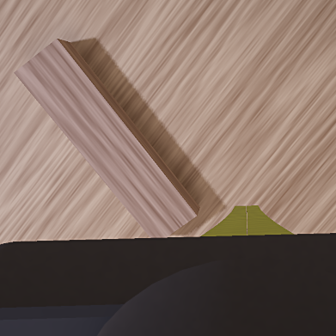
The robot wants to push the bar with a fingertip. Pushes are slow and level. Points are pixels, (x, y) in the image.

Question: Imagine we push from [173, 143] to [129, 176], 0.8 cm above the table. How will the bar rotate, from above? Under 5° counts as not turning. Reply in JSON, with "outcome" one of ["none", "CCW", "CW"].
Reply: {"outcome": "CW"}
